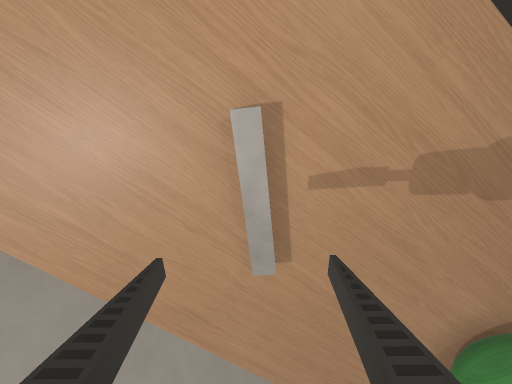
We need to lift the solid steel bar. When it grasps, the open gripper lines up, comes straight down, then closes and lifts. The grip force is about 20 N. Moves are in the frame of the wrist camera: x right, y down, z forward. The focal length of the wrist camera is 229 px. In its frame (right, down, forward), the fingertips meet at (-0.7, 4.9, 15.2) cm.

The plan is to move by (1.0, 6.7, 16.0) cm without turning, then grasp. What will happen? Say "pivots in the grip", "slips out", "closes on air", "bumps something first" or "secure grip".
closes on air
